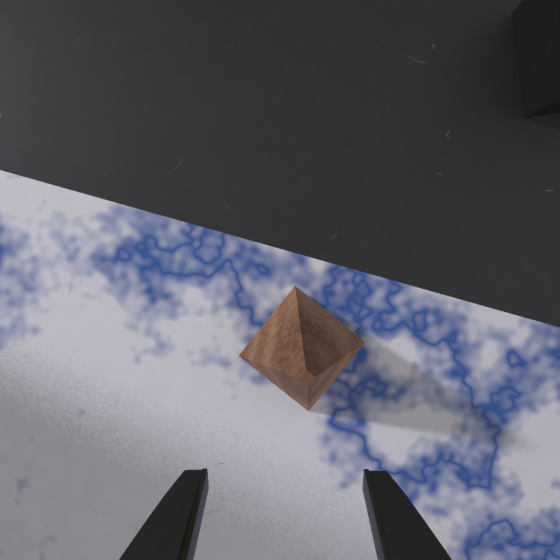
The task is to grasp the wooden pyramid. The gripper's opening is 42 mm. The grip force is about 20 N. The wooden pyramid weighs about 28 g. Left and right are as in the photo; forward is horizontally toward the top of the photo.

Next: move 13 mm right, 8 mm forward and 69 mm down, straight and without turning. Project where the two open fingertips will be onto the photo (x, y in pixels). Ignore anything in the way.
(267, 379) and (367, 379)

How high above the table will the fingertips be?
47 mm

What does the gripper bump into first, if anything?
Nothing
